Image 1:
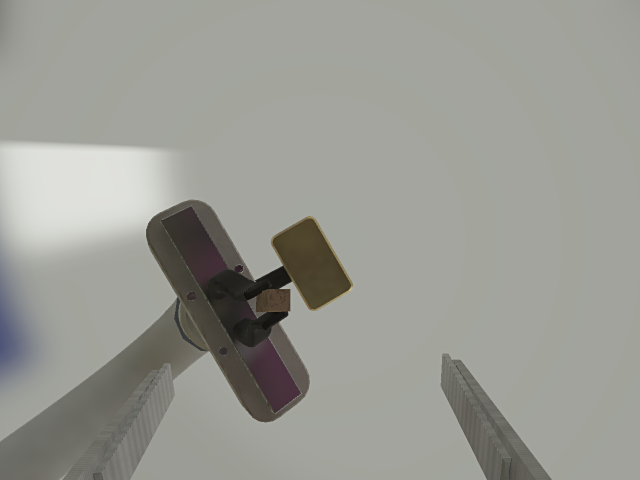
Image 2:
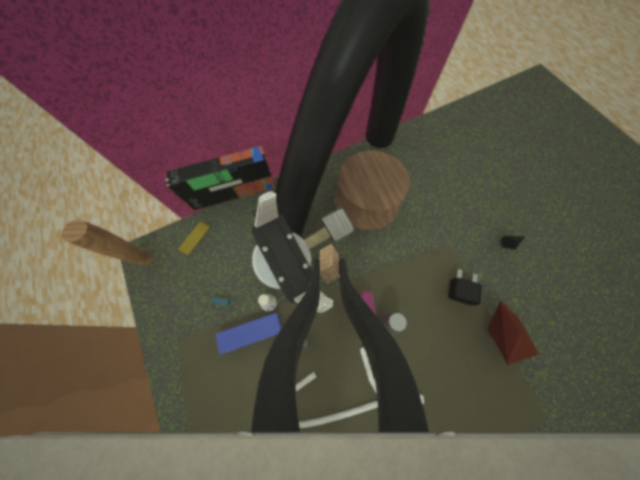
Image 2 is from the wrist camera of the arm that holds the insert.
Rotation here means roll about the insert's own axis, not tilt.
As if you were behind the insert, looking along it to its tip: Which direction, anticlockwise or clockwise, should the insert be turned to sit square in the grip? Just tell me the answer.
Clockwise

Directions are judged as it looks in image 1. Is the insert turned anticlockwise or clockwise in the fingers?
Clockwise

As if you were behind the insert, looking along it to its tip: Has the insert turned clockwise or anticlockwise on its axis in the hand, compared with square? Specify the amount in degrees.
Anticlockwise, 32°

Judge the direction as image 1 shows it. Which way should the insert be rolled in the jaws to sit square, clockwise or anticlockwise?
Anticlockwise
